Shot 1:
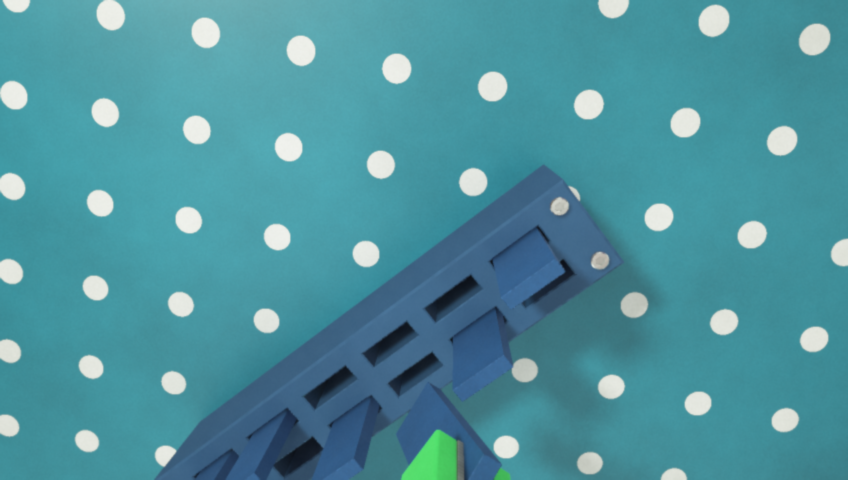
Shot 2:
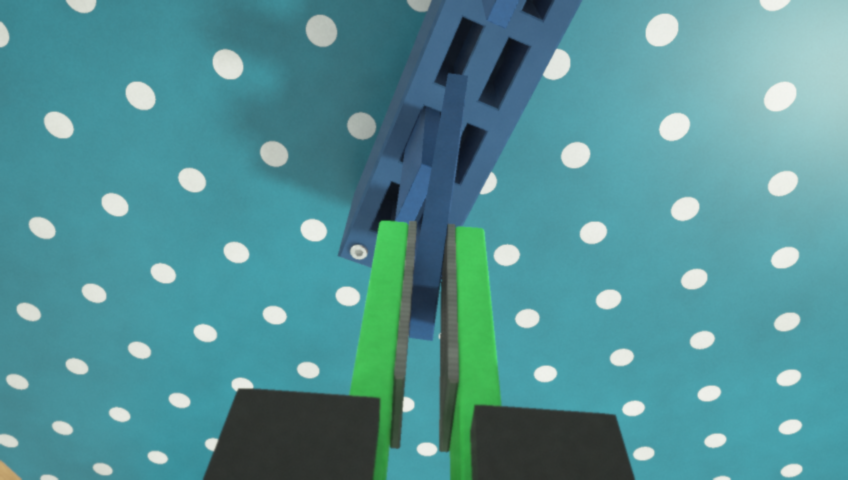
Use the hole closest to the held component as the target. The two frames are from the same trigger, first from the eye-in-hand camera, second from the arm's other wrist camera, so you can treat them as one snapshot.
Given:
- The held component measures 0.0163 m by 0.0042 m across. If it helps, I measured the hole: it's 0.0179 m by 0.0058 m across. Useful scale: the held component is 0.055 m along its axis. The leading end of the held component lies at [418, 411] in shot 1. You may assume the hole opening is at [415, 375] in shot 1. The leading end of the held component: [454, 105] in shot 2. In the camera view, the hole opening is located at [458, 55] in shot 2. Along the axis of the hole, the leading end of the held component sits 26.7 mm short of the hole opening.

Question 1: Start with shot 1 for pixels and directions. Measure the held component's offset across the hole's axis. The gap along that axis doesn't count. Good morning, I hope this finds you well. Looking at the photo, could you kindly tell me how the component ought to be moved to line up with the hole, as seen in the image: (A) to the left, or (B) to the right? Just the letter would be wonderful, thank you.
A
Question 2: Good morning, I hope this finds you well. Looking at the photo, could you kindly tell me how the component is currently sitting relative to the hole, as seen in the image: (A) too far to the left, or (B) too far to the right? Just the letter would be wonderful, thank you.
B
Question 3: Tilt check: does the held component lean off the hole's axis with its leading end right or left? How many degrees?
Left, 12°
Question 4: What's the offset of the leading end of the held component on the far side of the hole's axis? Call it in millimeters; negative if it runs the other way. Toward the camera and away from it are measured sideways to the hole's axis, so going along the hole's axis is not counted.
-2.6
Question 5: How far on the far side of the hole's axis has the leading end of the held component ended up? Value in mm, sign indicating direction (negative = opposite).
-2.6
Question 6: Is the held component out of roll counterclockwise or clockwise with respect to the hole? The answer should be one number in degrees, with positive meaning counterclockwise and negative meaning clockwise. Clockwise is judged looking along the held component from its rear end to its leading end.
19
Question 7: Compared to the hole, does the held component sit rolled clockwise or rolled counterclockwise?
Counterclockwise
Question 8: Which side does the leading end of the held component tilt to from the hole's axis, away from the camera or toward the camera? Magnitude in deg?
Away, 14°
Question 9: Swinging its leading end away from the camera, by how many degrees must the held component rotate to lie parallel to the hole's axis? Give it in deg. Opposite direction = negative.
-14
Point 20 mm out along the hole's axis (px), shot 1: [410, 406]
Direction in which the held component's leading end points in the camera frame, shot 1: [-0.18, -0.01, 0.98]
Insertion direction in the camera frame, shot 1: [0.05, -0.23, 0.97]
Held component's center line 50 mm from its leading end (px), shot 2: [426, 291]
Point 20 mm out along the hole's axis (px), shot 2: [459, 80]
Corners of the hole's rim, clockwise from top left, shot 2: [462, 16], [483, 26], [454, 91], [434, 82]
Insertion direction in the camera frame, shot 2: [0.03, -0.54, 0.84]
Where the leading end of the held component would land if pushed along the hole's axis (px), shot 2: [453, 68]
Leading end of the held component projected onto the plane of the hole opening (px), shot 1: [423, 368]
